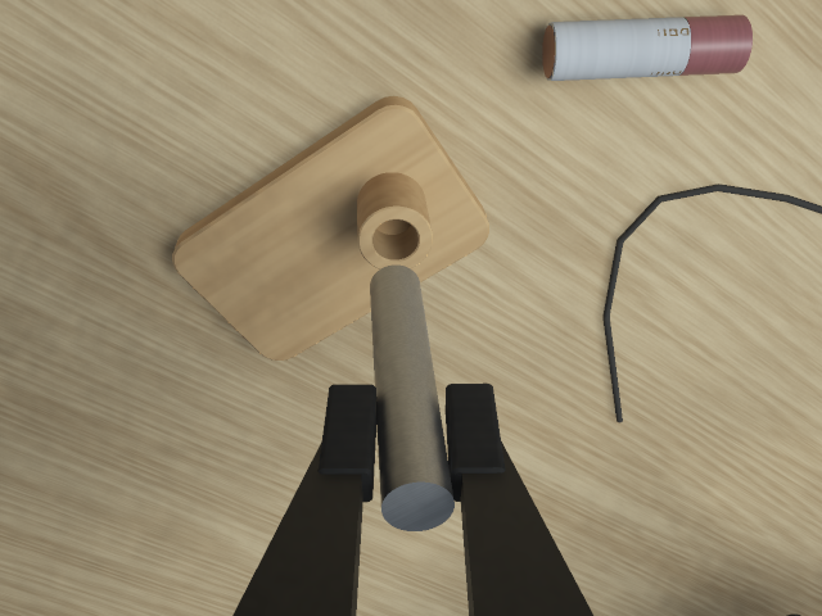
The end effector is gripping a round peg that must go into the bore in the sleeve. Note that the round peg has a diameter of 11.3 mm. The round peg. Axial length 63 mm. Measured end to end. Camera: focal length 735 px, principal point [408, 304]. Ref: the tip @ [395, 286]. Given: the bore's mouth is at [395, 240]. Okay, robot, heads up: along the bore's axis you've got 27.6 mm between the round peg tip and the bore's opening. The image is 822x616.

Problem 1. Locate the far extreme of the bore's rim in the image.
[397, 260]
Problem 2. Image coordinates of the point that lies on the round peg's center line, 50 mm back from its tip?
[411, 447]
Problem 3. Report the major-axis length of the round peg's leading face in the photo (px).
50 px
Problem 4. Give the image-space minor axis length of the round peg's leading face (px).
42 px
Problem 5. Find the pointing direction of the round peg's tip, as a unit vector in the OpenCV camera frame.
[-0.07, -0.56, 0.82]
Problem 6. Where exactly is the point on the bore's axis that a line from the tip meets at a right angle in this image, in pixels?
[402, 300]
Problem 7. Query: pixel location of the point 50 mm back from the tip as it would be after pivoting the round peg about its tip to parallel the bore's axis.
[411, 447]
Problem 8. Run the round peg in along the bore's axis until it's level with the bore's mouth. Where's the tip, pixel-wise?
[388, 227]
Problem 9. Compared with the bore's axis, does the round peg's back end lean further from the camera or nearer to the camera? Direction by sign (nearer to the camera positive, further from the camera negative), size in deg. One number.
0
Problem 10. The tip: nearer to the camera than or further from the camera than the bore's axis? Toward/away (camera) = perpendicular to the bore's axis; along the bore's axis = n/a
Nearer
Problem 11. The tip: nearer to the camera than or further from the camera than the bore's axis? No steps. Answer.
Nearer
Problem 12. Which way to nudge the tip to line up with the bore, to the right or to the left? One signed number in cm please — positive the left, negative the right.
-0.13
